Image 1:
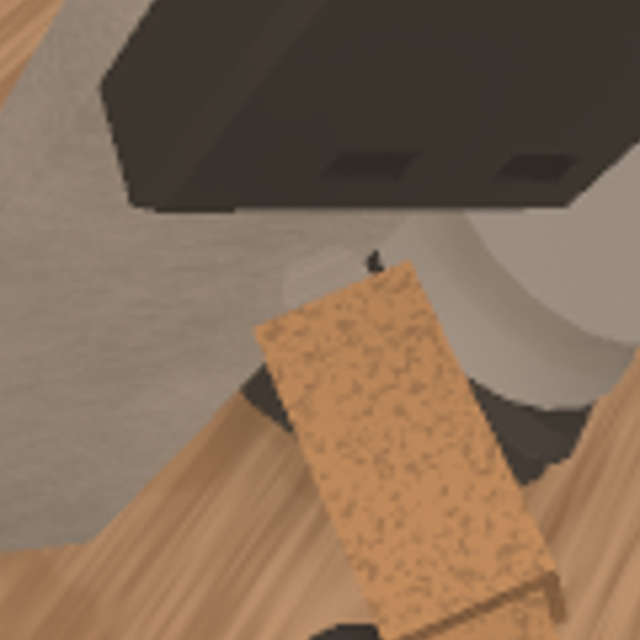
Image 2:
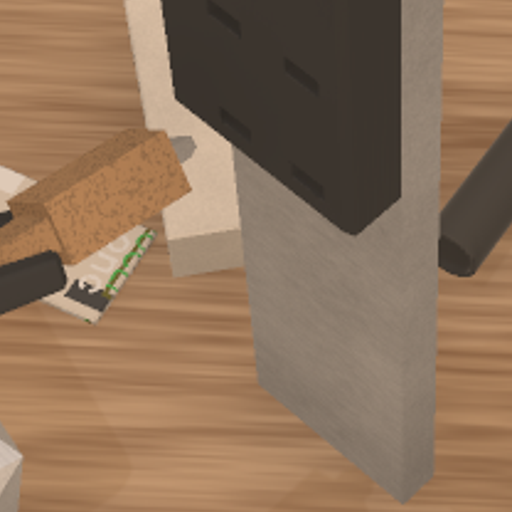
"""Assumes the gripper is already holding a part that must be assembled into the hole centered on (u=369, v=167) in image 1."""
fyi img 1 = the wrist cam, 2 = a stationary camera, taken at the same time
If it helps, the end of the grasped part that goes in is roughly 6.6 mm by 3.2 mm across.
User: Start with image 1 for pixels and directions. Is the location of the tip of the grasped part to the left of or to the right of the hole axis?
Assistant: left
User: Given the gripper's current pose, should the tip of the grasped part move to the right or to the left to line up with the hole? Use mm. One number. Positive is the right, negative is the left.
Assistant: 6.2
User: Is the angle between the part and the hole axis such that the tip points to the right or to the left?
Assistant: left
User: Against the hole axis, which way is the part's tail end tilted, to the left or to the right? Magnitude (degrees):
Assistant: right, 4.8°
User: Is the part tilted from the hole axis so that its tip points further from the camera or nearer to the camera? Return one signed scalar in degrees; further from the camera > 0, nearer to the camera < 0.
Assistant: 8.1
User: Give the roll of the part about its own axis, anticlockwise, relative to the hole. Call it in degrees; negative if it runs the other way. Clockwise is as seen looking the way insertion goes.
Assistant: 38.3
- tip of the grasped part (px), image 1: (315, 261)
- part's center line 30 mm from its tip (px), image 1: (471, 611)
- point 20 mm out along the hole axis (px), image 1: (452, 402)
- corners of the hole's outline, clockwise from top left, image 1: (342, 153), (420, 154), (395, 181), (317, 181)
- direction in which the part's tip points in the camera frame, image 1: [-0.39, -0.79, 0.46]
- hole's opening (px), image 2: (234, 125)
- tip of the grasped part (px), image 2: (187, 141)
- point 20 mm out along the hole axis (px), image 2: (146, 196)
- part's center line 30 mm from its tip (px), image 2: (47, 228)
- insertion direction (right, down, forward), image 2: [0.67, -0.62, 0.41]
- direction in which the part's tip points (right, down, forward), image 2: [0.67, -0.52, 0.54]
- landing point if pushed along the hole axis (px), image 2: (214, 120)
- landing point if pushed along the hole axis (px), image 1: (292, 190)
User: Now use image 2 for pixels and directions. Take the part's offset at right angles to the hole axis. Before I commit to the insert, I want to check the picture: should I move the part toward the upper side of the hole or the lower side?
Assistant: Move it toward the lower side in the picture.
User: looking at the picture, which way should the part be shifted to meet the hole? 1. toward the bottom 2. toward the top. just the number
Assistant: 1
